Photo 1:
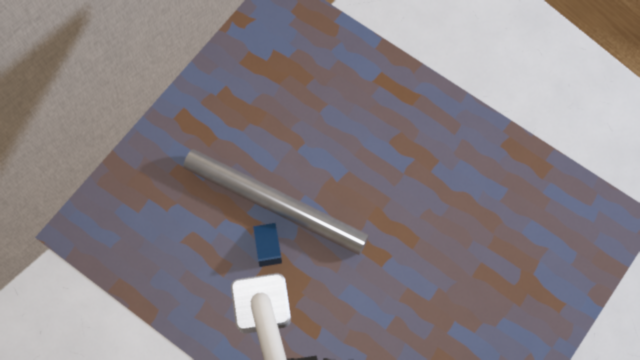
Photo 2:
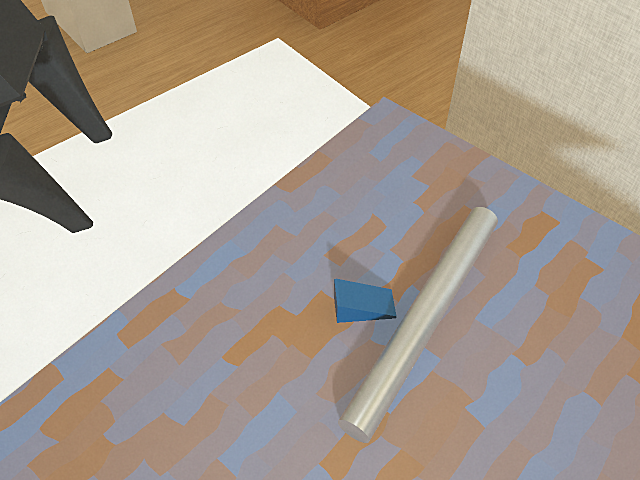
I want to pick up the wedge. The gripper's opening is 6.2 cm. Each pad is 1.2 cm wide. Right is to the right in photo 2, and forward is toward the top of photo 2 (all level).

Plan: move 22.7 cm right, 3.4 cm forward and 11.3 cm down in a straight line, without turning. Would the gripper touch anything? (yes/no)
no
